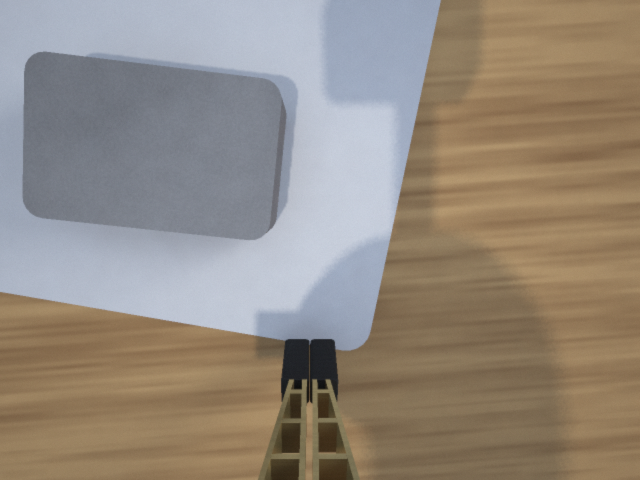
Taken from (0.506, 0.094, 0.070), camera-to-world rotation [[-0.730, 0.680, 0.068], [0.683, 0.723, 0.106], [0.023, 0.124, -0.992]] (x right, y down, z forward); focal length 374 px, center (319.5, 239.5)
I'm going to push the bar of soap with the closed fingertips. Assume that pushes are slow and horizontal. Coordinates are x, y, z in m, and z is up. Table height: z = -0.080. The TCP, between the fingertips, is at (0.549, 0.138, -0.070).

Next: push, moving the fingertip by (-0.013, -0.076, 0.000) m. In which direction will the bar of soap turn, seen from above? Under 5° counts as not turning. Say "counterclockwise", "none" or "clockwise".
counterclockwise

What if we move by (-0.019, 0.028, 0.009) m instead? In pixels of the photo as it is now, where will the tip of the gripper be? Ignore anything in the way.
(400, 378)

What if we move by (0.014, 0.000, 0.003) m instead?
(283, 377)

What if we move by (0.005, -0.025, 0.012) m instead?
(250, 326)
